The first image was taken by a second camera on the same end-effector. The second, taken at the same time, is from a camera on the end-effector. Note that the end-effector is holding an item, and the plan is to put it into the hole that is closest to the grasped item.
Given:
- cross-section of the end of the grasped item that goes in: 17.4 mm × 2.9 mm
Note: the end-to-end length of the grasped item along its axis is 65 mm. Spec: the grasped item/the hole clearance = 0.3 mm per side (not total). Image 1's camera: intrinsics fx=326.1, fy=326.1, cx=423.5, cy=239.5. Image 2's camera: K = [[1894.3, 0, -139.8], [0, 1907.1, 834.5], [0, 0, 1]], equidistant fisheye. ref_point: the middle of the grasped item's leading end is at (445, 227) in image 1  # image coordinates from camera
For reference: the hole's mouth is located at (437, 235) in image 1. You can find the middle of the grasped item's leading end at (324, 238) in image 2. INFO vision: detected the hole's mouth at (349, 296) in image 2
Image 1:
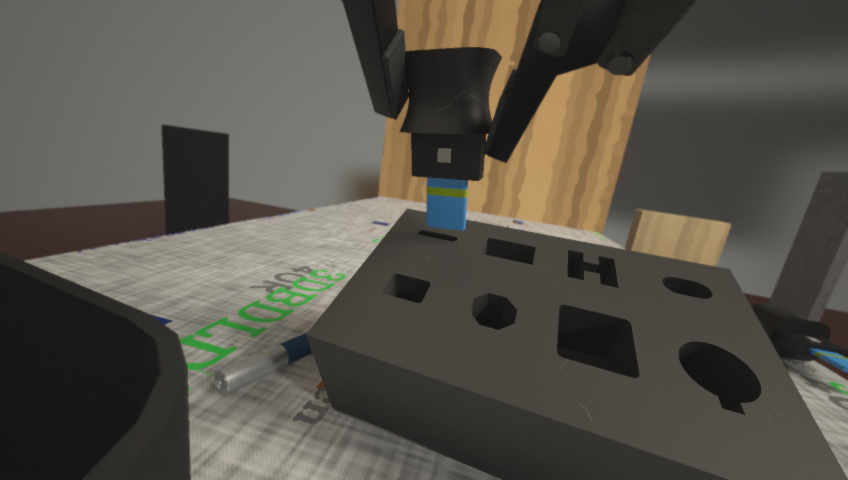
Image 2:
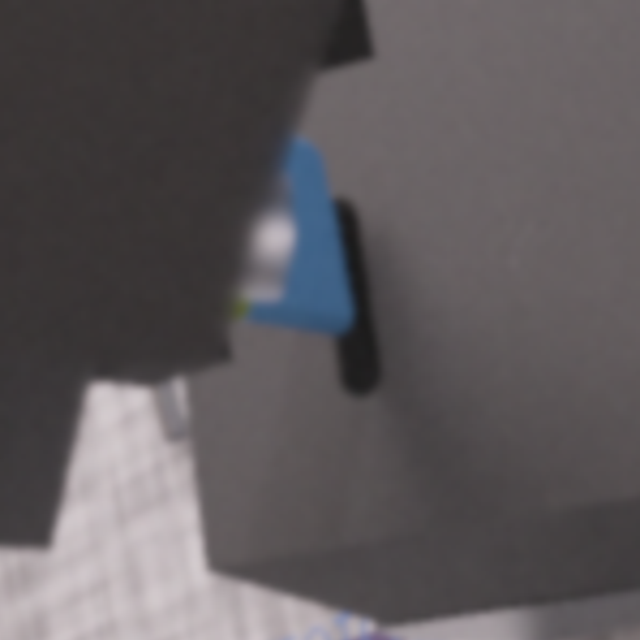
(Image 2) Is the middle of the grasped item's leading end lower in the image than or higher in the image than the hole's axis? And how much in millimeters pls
Higher, 3.8 mm
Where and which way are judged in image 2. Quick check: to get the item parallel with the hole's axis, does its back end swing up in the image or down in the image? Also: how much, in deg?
Up, 6.0°
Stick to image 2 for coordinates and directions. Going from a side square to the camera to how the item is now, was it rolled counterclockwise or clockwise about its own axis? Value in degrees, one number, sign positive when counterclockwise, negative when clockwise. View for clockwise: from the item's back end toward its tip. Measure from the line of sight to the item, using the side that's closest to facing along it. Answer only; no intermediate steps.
27.1
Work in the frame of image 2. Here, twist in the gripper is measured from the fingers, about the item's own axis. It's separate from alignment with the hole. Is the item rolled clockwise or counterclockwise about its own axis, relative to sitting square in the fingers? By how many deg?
Clockwise, 5.2°
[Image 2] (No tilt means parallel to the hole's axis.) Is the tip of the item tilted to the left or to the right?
The tip is tilted to the right.
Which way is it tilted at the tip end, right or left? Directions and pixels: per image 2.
right
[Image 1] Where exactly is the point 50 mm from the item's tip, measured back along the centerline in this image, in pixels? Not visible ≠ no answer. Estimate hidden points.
(449, 101)
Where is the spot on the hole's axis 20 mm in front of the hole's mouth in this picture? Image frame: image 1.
(437, 195)
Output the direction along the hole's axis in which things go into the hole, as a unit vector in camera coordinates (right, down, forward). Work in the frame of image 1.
[0.01, 0.80, 0.60]
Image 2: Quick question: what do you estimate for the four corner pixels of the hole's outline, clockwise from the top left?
(317, 207), (353, 198), (381, 388), (344, 396)
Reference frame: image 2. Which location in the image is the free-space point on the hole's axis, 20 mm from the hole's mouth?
(258, 232)
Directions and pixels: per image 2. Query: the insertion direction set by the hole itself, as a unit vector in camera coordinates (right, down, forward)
[0.58, 0.00, 0.82]
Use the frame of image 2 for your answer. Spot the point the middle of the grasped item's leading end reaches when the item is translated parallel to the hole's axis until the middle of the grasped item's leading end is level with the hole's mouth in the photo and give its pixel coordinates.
(346, 255)
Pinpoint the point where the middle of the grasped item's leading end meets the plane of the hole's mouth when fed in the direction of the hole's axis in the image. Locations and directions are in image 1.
(445, 237)
